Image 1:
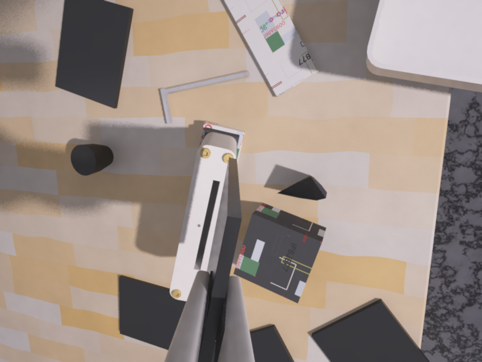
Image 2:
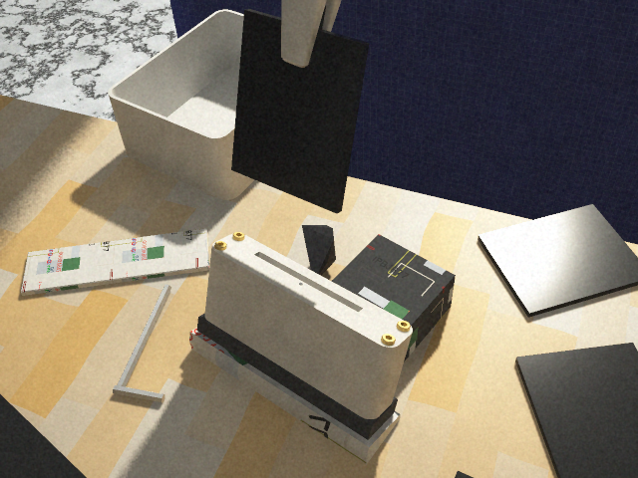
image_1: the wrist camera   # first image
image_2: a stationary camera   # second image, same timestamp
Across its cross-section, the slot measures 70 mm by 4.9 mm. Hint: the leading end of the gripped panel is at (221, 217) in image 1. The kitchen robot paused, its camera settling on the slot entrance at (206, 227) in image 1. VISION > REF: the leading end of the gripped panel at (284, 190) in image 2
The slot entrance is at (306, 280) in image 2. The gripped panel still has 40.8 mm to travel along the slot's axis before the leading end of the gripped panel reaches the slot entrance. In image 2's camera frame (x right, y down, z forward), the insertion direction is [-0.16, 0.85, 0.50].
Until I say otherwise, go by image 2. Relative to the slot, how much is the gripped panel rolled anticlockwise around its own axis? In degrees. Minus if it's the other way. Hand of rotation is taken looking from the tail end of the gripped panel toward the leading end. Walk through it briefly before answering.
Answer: Across its leading end, its midline runs from (233, 169) to (339, 212)
Matched to the slot, that would run from (234, 168) to (338, 213)
So it's rolled about 2° anticlockwise
Answer: +2

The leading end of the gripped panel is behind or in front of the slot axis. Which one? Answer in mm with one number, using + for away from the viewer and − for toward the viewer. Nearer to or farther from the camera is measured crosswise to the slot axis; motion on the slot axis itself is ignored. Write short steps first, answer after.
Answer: Image 2: leading end at (284, 190), slot at (306, 280)
Image 1: leading end at (221, 217), slot at (206, 227)
Let g be the gap along the axis, d the offset away from image 2's camera, and s the offset to the right in image 2
s ≈ -19.8 mm
In image 2 it looks 44.9 mm out along the axis: 0.83 g + 0.56 d + 0.02 s = 44.9
In image 1 it looks 7.0 mm across the axis (right is positive): 0.85 d + 0.53 s = 7.0
Solving: g = 40.7 mm, d = 20.6 mm
Answer: +20.6

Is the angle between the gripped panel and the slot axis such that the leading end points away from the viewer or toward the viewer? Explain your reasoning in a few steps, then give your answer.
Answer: Leading end at (284, 190)
50 mm back along its center line: (295, 100)
If it were straight, that would be at (298, 101)
The difference has a component of 1.3 px away from the viewer
At about 0.71 px/mm, that's 1.3 / 0.71 = 1.8 mm
Its tail end leans asin(1.8 / 50) = 2° that way, so its leading end points toward the viewer
Answer: Toward

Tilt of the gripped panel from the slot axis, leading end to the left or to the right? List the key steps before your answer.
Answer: Leading end at (284, 190)
50 mm back along its center line: (295, 100)
If it were straight, that would be at (298, 101)
The difference has a component of 3.2 px to the left
At about 2.01 px/mm, that's 3.2 / 2.01 = 1.6 mm
Its tail end leans asin(1.6 / 50) = 2° that way, so its leading end points to the right
Answer: Right

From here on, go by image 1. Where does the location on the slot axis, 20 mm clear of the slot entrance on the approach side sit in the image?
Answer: (203, 240)

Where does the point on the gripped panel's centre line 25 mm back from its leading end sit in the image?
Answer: (219, 236)

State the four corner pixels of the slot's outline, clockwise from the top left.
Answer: (213, 179), (220, 181), (200, 270), (193, 269)

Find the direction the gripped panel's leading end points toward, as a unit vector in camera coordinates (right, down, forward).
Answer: [-0.03, -0.27, 0.96]

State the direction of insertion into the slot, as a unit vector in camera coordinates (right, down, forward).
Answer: [0.00, -0.31, 0.95]

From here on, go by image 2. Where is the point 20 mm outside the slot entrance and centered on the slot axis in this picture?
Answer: (312, 249)

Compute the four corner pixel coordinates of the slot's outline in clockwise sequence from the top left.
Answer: (253, 254), (259, 251), (363, 308), (358, 312)

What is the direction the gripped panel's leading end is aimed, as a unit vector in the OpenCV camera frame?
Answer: [-0.13, 0.87, 0.47]

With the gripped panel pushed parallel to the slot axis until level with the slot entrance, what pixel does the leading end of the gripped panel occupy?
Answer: (274, 254)

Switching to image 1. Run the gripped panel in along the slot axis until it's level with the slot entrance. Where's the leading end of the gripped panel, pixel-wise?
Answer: (224, 192)
